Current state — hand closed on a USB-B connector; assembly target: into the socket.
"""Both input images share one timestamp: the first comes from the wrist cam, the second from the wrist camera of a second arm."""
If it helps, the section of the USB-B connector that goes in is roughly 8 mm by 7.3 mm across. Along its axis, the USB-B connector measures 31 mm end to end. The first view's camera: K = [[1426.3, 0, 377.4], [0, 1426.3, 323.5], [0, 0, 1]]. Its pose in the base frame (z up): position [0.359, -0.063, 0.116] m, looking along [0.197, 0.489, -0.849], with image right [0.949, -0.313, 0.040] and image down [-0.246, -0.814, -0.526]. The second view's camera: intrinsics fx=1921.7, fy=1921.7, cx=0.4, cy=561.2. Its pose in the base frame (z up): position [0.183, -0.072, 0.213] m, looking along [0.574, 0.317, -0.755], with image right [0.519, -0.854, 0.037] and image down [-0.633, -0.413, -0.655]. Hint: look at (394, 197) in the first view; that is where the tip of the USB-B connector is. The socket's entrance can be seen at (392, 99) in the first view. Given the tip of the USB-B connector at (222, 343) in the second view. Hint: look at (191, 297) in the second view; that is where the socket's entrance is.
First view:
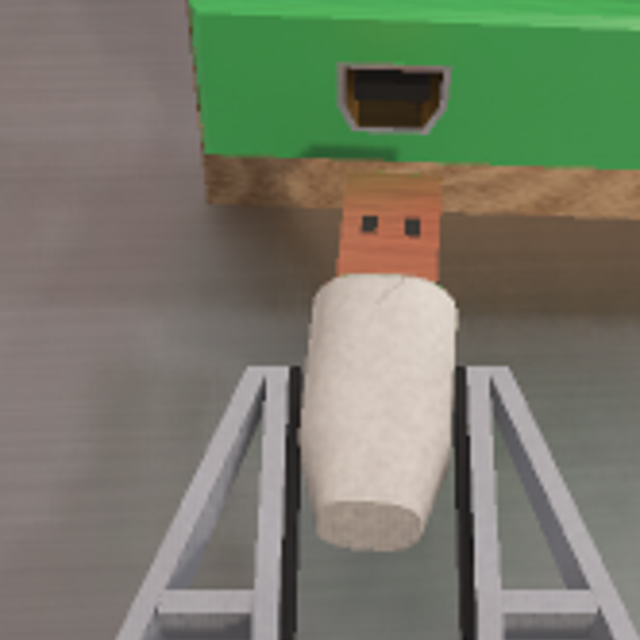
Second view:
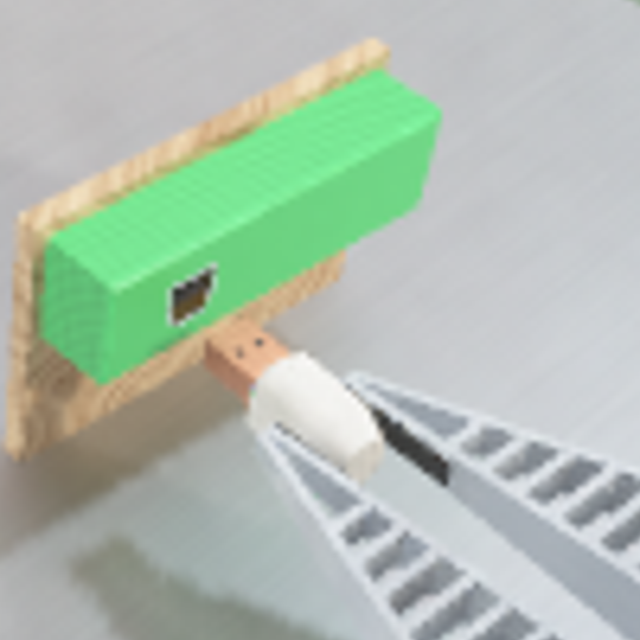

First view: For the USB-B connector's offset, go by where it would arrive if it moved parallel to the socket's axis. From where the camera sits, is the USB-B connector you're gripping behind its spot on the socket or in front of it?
Behind

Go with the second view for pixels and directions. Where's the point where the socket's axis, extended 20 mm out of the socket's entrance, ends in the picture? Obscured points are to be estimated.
(285, 370)

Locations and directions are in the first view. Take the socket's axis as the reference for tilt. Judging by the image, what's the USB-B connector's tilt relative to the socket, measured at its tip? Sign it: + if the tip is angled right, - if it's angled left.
3°

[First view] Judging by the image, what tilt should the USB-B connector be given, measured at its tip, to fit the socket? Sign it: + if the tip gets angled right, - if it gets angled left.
-3°

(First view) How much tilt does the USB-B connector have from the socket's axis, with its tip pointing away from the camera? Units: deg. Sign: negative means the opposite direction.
0

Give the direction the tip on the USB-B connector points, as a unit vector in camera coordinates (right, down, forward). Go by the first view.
[0.07, -0.84, 0.53]

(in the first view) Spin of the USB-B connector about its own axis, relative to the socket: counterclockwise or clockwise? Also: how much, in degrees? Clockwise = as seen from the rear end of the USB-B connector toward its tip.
Counterclockwise, 2°

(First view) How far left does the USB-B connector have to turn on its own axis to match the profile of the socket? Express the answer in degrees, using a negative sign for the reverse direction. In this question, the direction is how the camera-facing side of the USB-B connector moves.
-2

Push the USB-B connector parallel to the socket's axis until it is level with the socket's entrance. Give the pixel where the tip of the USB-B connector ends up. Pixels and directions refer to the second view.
(190, 318)

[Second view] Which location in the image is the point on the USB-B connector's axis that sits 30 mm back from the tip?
(359, 461)

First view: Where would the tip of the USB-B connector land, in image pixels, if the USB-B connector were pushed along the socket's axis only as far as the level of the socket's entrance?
(395, 133)

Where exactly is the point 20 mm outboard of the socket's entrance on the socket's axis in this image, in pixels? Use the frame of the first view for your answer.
(390, 294)

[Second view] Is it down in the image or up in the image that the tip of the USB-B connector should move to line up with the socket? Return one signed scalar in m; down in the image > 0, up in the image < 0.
-0.0026

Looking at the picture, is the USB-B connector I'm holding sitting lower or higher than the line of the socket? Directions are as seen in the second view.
lower
